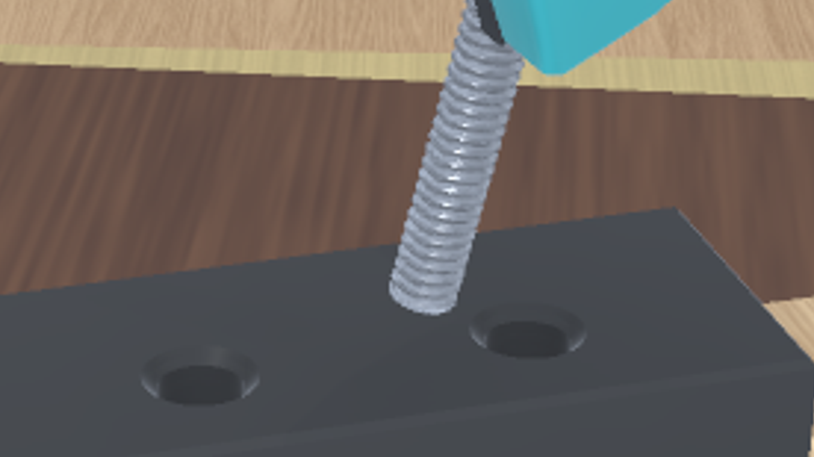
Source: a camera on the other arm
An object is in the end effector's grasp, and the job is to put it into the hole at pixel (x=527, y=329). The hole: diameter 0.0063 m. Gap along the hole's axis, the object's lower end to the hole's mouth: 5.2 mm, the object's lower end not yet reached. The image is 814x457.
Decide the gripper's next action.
Swing the object's rear end 12 deg left, pivoting on its leading end. Move the object 8 mm right and 5 mm farther from the camera. Then slide it straight in.
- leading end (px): (421, 296)
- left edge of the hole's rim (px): (484, 327)
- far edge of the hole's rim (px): (528, 308)
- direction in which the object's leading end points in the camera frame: [-0.19, 0.83, 0.53]
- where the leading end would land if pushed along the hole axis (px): (419, 360)
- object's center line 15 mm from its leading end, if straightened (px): (427, 101)
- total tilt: 12 deg
